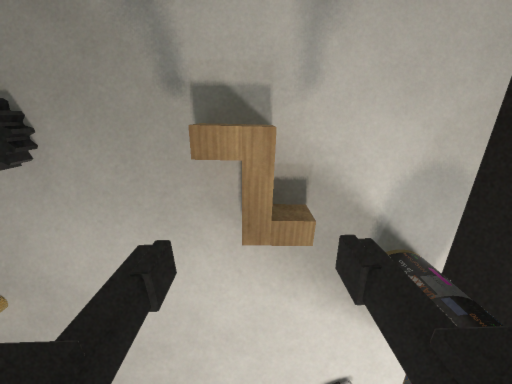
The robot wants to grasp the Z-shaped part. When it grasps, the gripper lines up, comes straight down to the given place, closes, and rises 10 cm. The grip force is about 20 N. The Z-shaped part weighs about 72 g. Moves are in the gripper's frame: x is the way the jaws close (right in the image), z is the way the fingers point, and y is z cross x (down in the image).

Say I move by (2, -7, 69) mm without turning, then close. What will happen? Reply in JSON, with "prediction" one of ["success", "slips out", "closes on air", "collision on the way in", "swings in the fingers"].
{"prediction": "success"}
